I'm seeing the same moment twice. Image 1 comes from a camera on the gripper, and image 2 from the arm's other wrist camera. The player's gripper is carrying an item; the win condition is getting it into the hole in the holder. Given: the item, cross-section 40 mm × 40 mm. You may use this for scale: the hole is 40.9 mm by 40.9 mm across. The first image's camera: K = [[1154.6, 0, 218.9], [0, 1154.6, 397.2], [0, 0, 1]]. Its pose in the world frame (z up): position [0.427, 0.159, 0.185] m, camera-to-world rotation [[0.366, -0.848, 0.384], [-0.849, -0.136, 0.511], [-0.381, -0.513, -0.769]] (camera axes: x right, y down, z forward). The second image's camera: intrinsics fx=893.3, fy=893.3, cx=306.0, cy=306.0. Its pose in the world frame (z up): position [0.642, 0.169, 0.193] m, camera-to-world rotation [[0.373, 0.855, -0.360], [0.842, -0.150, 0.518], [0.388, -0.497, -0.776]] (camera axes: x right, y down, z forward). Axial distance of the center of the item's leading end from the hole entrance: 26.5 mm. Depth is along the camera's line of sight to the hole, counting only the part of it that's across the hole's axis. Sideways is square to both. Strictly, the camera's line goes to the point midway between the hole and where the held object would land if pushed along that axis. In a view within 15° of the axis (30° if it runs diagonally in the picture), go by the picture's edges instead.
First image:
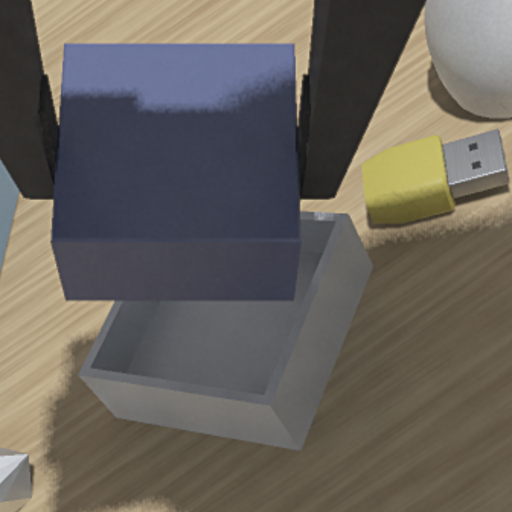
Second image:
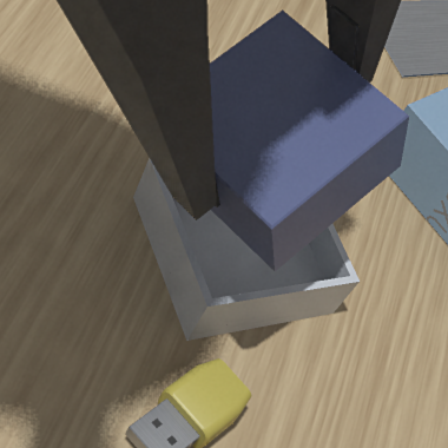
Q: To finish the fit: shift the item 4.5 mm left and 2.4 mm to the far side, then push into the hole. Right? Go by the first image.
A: No. Tilt the item's rear end 15.4° left and 19.3° to the far side, pivoting on its lower end. Roll it 21.3° clockwise, as seen from its rear end. Then make that move, and slide it straight in.
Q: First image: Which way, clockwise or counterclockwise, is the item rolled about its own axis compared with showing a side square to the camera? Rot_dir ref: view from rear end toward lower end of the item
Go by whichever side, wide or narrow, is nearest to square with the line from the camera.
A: clockwise
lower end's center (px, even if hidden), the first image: [181, 205]
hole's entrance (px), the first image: [211, 295]
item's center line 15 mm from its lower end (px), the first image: [178, 157]
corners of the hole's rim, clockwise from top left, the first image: [167, 210], [336, 221], [264, 394], [90, 368]
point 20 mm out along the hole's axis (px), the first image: [170, 233]
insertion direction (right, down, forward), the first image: [0.38, 0.51, 0.77]
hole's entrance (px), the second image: [256, 220]
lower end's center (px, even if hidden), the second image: [280, 164]
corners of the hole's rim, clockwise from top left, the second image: [159, 163], [293, 153], [350, 275], [212, 298]
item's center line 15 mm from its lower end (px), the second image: [278, 126]
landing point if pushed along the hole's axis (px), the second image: [242, 227]
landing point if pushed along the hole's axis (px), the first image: [235, 290]
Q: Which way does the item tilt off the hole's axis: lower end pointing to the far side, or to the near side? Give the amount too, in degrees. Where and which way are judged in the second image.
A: 17.6° to the far side
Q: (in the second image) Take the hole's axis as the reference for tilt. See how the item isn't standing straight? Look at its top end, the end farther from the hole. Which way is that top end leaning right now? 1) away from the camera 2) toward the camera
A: 2
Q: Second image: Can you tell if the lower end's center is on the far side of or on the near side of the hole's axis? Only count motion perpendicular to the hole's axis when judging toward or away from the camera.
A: near side
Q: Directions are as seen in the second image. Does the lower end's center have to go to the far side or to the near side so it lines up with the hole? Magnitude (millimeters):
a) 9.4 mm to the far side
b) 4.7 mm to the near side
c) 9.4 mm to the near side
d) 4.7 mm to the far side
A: d
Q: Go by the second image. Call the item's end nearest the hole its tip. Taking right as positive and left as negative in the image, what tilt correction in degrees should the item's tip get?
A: -17.3°
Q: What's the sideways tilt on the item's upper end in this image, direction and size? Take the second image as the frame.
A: Left, 17.3°
